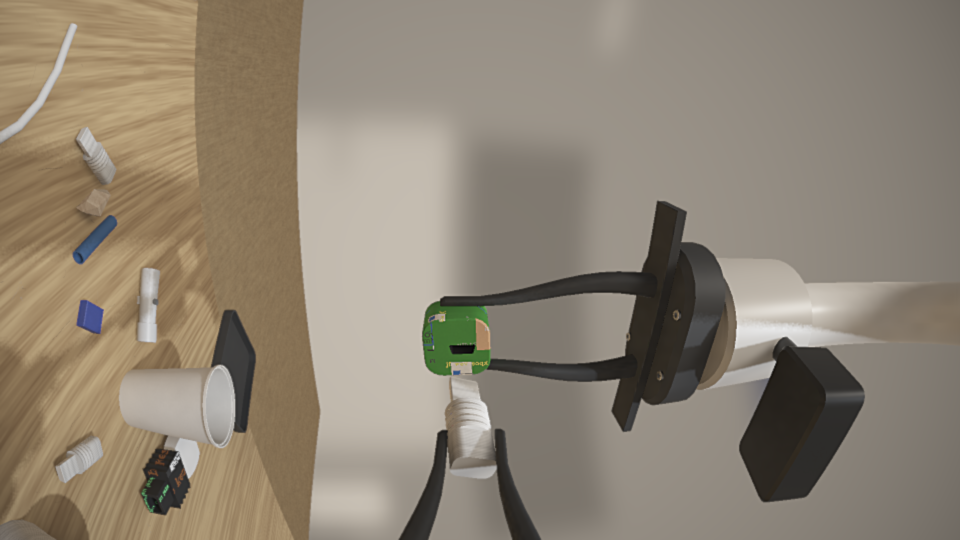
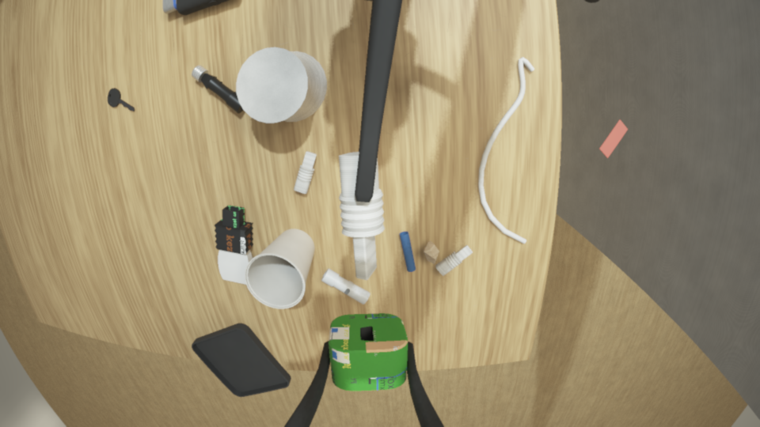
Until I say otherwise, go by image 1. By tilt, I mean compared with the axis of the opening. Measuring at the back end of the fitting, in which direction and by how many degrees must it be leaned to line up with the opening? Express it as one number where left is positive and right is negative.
+5°
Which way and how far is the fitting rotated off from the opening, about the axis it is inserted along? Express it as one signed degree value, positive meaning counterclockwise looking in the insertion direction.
-21°
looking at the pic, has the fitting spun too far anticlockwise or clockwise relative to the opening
clockwise
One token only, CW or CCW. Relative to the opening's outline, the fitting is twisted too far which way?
CW
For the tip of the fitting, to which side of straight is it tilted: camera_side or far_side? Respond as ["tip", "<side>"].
["tip", "camera_side"]
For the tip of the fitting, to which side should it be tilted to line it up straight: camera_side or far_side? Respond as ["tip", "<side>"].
["tip", "far_side"]
